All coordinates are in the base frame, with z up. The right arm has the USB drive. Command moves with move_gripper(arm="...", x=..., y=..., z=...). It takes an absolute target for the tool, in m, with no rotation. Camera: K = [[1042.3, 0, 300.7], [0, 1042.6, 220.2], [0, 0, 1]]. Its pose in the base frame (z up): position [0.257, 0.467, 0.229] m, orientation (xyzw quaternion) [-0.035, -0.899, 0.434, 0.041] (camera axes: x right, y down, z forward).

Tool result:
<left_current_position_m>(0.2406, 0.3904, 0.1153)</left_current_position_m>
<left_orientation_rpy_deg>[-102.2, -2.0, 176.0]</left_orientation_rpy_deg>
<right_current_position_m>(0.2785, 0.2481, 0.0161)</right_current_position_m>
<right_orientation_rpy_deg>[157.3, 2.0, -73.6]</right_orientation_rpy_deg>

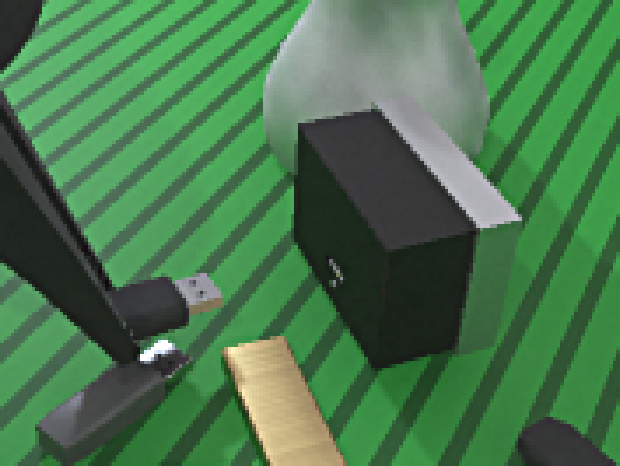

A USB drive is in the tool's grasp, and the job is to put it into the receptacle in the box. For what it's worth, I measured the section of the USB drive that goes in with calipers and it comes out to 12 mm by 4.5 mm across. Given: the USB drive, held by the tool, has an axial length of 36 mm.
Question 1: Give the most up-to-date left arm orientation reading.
[-102.2, -2.0, 176.0]

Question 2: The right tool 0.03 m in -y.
move_gripper(arm="right", x=0.2785, y=0.2181, z=0.0161)
